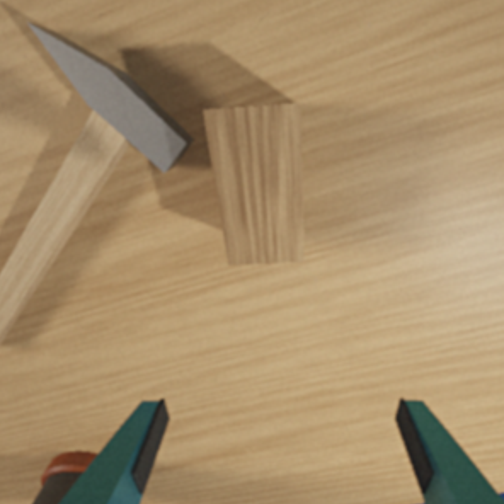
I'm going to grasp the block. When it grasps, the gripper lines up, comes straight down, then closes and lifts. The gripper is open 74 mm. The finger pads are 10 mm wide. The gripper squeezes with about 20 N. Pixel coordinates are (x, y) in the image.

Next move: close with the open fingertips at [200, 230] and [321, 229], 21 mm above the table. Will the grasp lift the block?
Yes.
